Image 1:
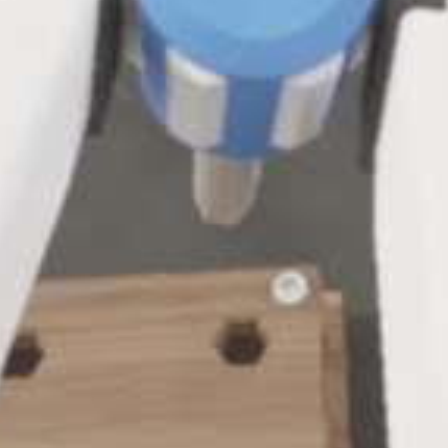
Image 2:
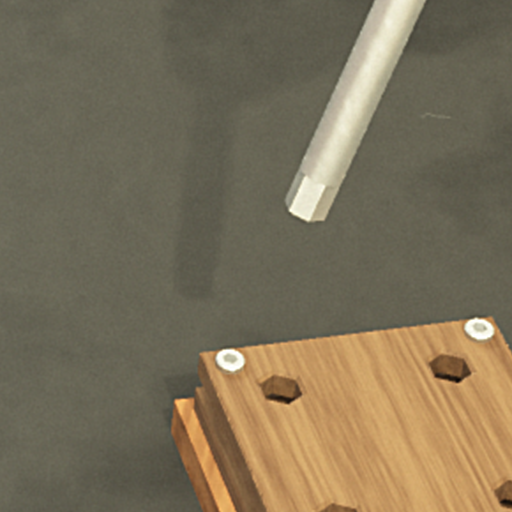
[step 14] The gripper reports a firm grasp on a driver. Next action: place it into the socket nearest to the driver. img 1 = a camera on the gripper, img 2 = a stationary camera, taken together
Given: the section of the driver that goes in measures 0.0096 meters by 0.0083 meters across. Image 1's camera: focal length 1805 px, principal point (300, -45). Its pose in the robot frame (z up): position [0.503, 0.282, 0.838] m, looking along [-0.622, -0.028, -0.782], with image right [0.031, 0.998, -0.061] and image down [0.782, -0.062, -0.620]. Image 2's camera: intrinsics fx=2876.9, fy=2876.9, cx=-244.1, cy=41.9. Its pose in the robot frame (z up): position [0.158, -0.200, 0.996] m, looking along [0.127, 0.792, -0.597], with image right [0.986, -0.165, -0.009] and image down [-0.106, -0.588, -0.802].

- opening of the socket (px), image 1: (242, 341)
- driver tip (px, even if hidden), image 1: (223, 199)
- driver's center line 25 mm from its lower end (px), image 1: (228, 165)
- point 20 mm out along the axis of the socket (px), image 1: (232, 289)
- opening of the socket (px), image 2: (281, 386)
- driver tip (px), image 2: (303, 212)
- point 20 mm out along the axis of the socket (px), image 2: (290, 322)
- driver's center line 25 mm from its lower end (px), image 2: (347, 116)
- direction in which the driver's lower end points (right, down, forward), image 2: [-0.30, 0.85, 0.43]
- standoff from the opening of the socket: 51 mm
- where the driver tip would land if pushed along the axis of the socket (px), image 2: (280, 382)
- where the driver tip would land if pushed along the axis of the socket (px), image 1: (249, 341)
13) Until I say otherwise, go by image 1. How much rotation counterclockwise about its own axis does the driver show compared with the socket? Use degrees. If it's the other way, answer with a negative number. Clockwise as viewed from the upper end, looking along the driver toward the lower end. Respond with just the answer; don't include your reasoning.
-9
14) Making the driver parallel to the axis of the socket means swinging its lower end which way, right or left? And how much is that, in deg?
4° right
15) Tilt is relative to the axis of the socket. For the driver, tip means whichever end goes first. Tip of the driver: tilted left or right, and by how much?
Left by 4°
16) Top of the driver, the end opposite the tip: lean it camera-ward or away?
Away
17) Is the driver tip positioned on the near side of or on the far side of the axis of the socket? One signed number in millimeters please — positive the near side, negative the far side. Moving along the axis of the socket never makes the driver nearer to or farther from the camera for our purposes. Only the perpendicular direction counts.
0
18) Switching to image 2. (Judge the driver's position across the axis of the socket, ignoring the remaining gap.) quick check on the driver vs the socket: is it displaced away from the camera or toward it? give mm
away from the camera, 1 mm
